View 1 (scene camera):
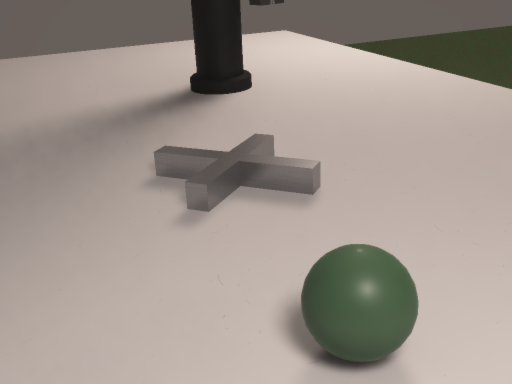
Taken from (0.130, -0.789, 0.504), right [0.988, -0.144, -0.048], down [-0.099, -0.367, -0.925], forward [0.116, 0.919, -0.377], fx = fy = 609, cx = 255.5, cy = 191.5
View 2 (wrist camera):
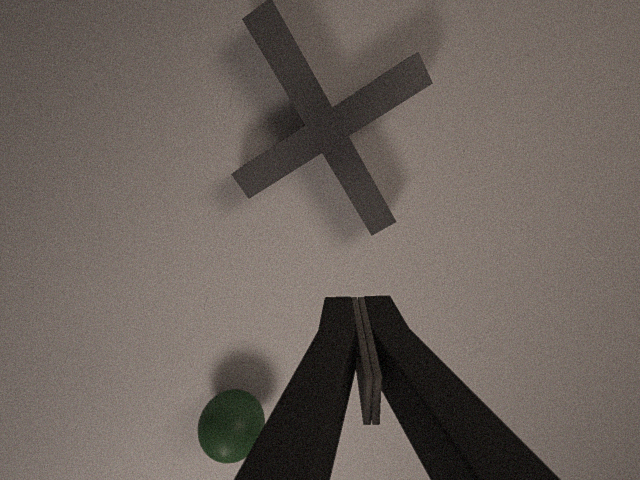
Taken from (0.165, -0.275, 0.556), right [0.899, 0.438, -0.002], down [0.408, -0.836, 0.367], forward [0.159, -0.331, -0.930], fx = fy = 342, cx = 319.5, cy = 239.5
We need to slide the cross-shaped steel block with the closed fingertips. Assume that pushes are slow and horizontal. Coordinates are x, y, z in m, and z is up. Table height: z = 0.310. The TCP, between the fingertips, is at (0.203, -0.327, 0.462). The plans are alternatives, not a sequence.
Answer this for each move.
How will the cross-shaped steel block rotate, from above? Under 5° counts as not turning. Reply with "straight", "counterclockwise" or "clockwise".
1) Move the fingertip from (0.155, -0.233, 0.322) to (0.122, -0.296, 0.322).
counterclockwise
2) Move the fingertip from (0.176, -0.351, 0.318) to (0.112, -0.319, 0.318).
clockwise
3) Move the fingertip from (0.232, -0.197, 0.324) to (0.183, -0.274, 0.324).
straight
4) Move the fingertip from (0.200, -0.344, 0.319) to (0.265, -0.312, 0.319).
counterclockwise
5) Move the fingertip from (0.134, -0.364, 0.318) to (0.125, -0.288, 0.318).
clockwise
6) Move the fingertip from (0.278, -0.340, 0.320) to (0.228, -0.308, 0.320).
straight
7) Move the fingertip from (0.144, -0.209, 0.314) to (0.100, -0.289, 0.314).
counterclockwise
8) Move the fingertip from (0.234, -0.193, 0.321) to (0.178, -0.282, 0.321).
straight
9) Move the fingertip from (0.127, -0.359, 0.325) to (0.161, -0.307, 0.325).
straight
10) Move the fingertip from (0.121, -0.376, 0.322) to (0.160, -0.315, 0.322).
straight
